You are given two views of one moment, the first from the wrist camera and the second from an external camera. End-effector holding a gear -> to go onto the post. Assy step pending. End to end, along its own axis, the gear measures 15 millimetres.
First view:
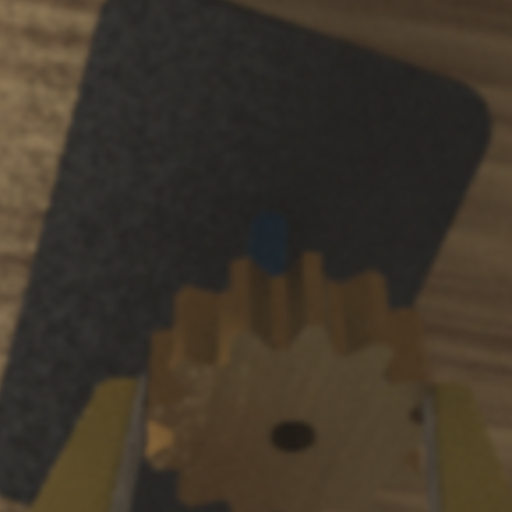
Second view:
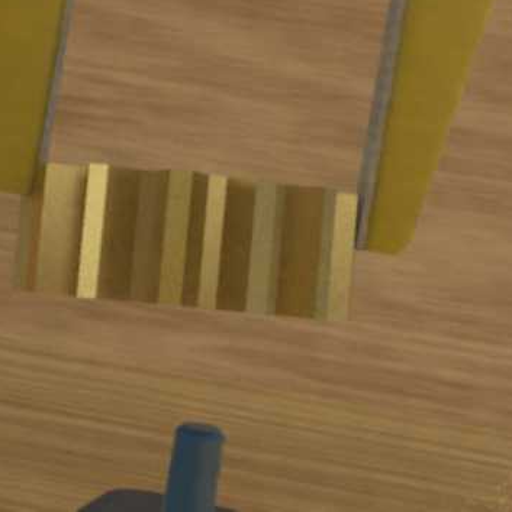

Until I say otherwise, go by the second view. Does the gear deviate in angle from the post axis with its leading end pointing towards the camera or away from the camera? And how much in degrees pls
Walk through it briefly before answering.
If it were straight, the gear would be seen about 83° from end-on
It's seen about 90° from end-on
Its back end leans 90 - 83 = 7° away from the camera, so its leading end points towards the camera
So: 7° towards
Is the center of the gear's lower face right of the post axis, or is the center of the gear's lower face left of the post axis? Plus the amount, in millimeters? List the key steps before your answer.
Leading end at [179, 306], post at [201, 426]
Gap along the axis ≈ 13.8 mm
Pushed straight on, it lands at [160, 421]
Its miss has a component of 41.8 px left
Scale that way ≈ 8.53 px/mm
Offset = 41.8 / 8.53 = 4.9 mm
So: 4.9 mm left
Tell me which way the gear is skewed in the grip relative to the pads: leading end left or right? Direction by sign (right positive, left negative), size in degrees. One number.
+4
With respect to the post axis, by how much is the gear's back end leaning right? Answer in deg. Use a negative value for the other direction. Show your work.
Leading end at [179, 306]
10 mm back along its center line: [187, 221]
If it were straight, that would be at [193, 222]
The difference has a component of 6.7 px left
At about 8.55 px/mm, that's 6.7 / 8.55 = 0.8 mm
Its back end leans asin(0.8 / 10) = 5° that way, so its leading end points right
So: -5
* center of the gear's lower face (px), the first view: [290, 362]
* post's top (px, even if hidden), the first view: [260, 313]
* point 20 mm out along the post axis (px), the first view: [251, 393]
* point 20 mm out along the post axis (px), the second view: [230, 259]
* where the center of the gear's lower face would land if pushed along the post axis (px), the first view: [294, 309]
